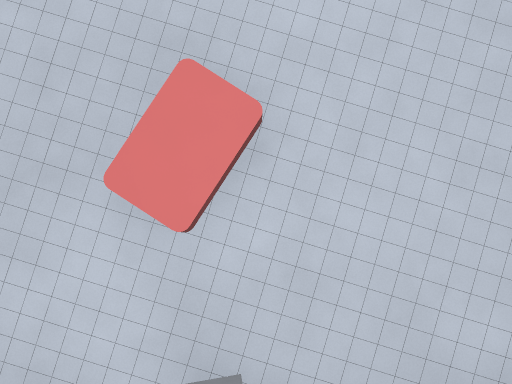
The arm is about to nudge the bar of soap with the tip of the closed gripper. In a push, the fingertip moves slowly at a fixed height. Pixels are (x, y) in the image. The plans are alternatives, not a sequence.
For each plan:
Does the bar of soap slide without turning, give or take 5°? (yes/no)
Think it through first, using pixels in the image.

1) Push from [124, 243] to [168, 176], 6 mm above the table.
Center of mass: [185, 147]
The line of the push goes through the center of mass.
That leaves almost no lever to turn it.
Answer: yes

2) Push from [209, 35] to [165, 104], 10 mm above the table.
Center of mass: [185, 147]
Looking along the push, its line passes 21 mm right of the center of mass.
Pushing on the right turns it counterclockwise.
Answer: no

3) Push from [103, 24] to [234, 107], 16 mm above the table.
Center of mass: [185, 147]
Looking along the push, its line passes 31 mm left of the center of mass.
Pushing on the left turns it clockwise.
Answer: no

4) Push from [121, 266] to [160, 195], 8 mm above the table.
Center of mass: [185, 147]
The line of the push goes through the center of mass.
That leaves almost no lever to turn it.
Answer: yes

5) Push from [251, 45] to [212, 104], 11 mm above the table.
Center of mass: [185, 147]
Looking along the push, its line passes 1 mm right of the center of mass.
That leaves almost no lever to turn it.
Answer: yes

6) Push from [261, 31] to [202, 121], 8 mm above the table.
Center of mass: [185, 147]
Looking along the push, its line passes 1 mm right of the center of mass.
That leaves almost no lever to turn it.
Answer: yes
